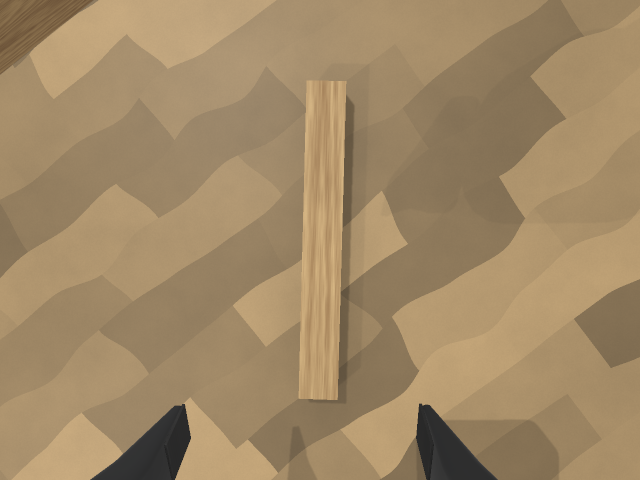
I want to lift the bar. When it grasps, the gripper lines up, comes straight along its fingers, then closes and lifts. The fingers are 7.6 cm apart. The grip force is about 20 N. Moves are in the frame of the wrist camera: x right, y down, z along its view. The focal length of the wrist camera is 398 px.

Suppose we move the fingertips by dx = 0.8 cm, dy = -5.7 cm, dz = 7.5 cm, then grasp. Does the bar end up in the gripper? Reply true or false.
false

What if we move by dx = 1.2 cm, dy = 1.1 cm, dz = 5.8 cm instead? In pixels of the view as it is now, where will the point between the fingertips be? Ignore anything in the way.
(331, 388)

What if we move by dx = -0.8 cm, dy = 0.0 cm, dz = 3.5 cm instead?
(287, 383)

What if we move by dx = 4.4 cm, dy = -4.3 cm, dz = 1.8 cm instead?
(422, 283)

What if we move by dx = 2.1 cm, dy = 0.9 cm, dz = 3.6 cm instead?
(354, 403)

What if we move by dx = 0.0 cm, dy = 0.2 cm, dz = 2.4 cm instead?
(304, 398)

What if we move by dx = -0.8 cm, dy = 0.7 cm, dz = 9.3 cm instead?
(295, 357)

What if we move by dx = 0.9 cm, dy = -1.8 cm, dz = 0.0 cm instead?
(328, 368)
